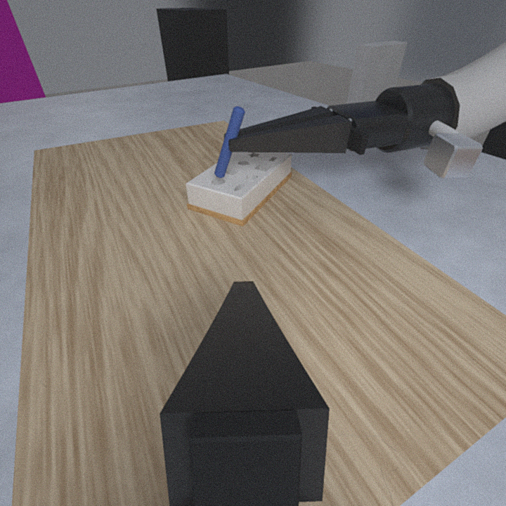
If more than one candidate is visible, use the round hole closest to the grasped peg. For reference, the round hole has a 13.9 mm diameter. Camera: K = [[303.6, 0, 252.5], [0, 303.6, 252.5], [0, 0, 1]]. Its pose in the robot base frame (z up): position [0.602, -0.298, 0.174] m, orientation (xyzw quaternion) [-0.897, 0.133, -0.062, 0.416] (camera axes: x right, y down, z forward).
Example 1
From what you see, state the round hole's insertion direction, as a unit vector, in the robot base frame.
[0.00, 0.00, -1.00]

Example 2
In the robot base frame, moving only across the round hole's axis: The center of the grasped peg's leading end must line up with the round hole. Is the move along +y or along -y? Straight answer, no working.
+y

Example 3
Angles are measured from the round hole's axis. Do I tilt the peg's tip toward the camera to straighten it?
Yes.

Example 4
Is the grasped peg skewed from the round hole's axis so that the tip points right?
no

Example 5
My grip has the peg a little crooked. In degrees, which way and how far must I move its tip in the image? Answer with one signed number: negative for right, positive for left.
-19°

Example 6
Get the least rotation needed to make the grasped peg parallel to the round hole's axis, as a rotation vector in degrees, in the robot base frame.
[-7, -18, 0]

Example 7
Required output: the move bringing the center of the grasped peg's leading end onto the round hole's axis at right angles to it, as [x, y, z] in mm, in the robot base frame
[-0.3, 5.0, 0.0]

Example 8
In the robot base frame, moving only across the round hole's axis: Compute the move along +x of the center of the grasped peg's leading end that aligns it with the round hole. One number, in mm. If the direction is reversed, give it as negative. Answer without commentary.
-0.3

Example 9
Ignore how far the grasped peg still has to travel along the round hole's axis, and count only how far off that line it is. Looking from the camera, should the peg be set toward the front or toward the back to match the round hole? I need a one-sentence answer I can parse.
It should be set toward the back.

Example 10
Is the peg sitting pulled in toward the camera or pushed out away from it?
Pulled in toward the camera, 4.9 mm.

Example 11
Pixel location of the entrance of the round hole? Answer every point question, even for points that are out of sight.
(218, 181)

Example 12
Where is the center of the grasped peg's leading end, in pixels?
(218, 176)

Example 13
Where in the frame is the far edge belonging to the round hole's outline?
(218, 178)

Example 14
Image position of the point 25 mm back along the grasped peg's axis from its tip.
(226, 152)

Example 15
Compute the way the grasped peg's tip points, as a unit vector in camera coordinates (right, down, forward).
[-0.34, 0.71, 0.62]

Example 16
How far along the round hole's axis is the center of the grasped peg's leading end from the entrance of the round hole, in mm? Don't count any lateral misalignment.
8.4 mm

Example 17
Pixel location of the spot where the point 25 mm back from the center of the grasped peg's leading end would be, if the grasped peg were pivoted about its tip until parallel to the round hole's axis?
(217, 151)

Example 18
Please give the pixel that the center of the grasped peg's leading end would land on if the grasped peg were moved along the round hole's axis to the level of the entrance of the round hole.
(219, 183)
